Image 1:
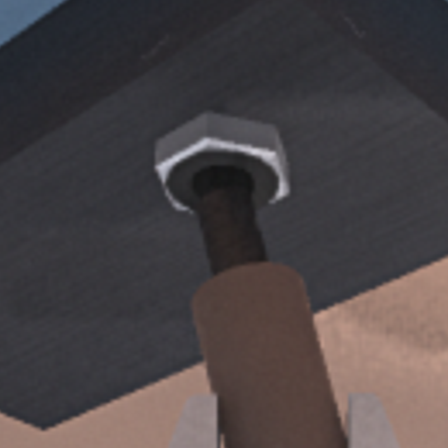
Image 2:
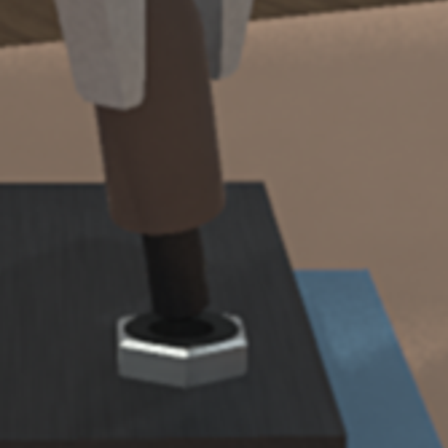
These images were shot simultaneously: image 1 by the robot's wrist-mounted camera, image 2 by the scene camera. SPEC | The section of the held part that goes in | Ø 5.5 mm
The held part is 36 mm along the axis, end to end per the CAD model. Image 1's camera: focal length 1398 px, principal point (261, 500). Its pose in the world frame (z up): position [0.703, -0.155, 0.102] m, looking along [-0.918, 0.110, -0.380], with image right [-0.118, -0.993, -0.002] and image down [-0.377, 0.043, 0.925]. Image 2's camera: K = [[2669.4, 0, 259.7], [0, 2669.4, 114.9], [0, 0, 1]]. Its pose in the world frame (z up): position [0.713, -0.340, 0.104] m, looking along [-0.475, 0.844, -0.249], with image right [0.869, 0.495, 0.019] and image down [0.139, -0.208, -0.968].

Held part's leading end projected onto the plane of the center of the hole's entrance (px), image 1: (222, 183)
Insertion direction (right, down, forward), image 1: [0.00, -0.93, 0.38]
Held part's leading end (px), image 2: (181, 311)
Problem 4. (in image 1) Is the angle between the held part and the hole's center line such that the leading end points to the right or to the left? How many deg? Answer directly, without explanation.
13° left
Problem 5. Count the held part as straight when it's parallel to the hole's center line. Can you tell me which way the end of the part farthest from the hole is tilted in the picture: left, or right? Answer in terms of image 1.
Right
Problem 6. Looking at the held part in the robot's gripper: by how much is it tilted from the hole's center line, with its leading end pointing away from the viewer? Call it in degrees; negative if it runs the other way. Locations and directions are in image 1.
1
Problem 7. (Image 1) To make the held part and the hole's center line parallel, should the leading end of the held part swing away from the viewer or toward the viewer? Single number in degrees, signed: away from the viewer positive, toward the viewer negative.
-1
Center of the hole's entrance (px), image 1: (222, 183)
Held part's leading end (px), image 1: (222, 198)
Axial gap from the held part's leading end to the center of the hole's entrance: 1.6 mm
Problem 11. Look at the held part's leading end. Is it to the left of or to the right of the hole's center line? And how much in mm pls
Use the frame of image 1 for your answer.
0.0 mm
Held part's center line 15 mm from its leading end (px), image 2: (162, 167)
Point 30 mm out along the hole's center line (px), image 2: (185, 12)
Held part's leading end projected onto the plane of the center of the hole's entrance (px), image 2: (181, 328)
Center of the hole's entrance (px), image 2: (181, 328)
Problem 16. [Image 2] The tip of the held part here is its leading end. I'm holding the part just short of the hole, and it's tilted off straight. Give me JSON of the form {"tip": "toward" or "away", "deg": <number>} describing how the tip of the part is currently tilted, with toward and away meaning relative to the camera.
{"tip": "away", "deg": 11}
